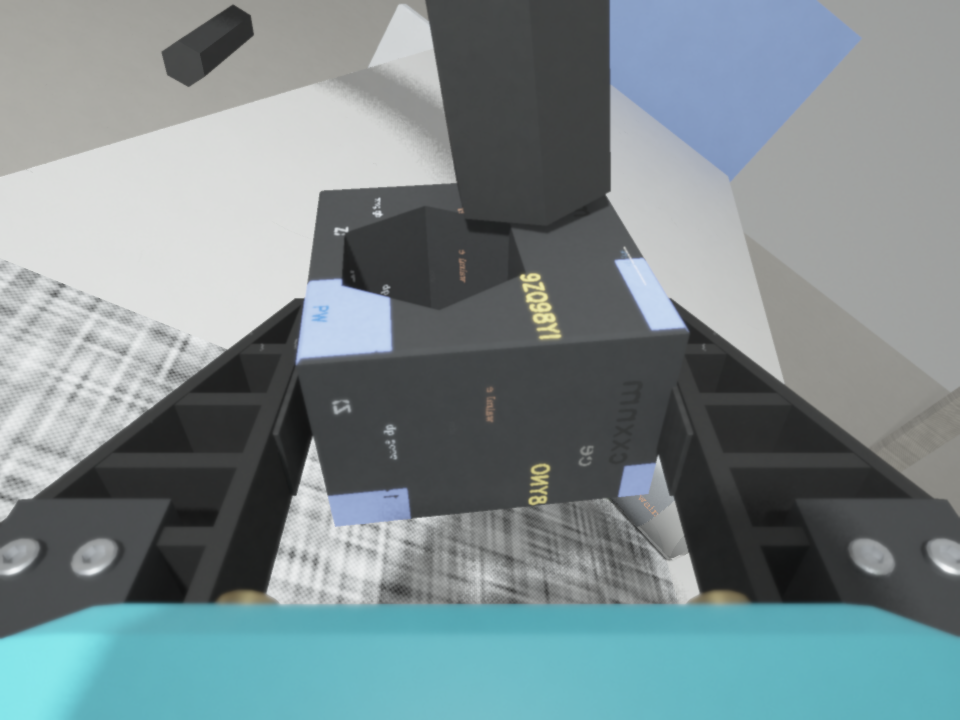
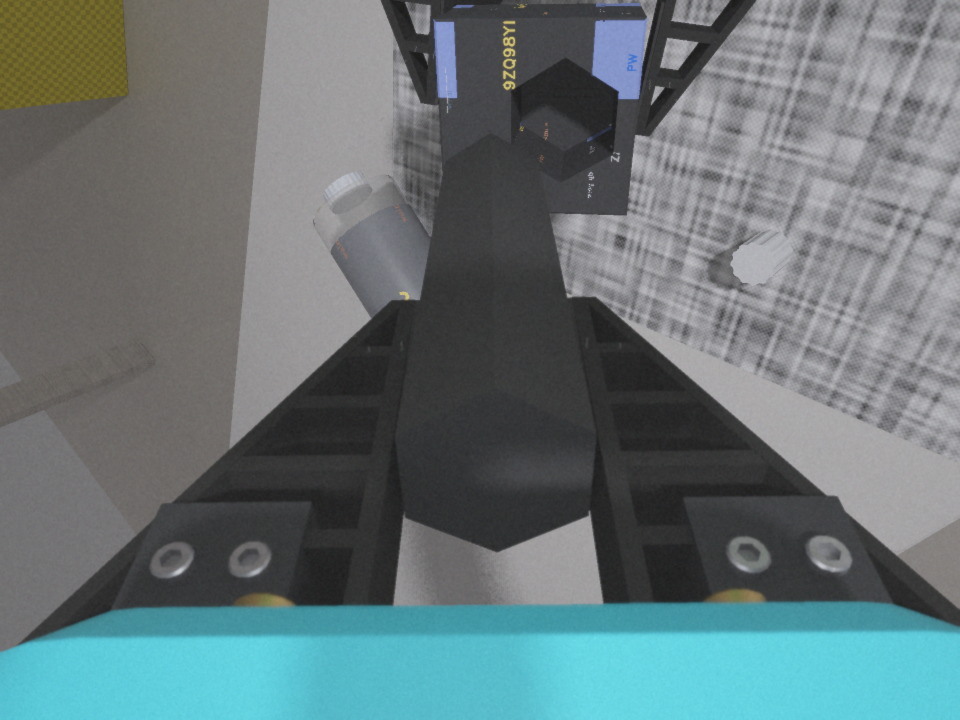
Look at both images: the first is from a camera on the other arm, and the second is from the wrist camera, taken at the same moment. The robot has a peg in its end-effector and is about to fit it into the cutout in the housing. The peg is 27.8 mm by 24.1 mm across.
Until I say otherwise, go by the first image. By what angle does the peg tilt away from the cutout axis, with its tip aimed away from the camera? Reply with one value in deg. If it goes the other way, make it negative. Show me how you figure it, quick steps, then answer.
If it were straight, the peg would be seen about 65° from end-on
It's seen about 64° from end-on
Its back end leans 65 - 64 = 1° nearer to the camera, so its tip points further from the camera
=> 1
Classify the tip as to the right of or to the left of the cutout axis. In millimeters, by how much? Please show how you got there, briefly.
Tip at (530, 186), cutout at (431, 252)
Gap along the axis ≈ 2.1 mm
Pushed straight in, it lands at (529, 197)
Its miss has a component of 97.7 px to the right
Scale that way ≈ 6.19 px/mm
Offset = 97.7 / 6.19 = 15.8 mm
=> Right, 15.8 mm
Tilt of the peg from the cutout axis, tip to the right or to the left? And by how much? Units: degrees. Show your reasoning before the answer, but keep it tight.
Tip at (530, 186)
20 mm back along its center line: (518, 63)
If it were straight, that would be at (536, 61)
The difference has a component of 17.9 px to the left
At about 6.66 px/mm, that's 17.9 / 6.66 = 2.7 mm
Its back end leans asin(2.7 / 20) = 8° that way, so its tip points to the right
=> Right, 8°
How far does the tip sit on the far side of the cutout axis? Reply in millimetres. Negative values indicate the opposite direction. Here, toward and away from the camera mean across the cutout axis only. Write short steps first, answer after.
The first image: tip at (530, 186), cutout at (431, 252)
The second image: tip at (491, 186), cutout at (562, 123)
Let g be the gap along the axis, d the offset away from the first image's camera, and s the offset to the right in the first image
s ≈ 15.8 mm
In the first image it looks 10.2 mm out along the axis: 0.86 g + 0.51 d - 0.05 s = 10.2
In the second image it looks 18.0 mm out along the axis: 0.24 g + 0.97 d - 0.01 s = 18.0
Solving: g = 2.0 mm, d = 18.2 mm
=> 18.2
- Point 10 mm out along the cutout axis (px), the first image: (427, 190)
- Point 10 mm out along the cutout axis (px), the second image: (561, 133)
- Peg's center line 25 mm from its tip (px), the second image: (492, 221)
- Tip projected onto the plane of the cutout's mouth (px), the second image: (492, 183)
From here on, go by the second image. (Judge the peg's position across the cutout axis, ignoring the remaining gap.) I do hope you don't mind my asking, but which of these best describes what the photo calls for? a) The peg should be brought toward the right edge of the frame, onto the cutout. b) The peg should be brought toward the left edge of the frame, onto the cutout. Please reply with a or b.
a
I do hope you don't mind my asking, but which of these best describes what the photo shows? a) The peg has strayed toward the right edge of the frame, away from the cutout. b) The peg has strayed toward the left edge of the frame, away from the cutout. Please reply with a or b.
b
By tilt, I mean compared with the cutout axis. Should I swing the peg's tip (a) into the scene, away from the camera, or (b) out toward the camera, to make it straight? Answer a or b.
b
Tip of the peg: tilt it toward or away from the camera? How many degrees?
Toward, 2°
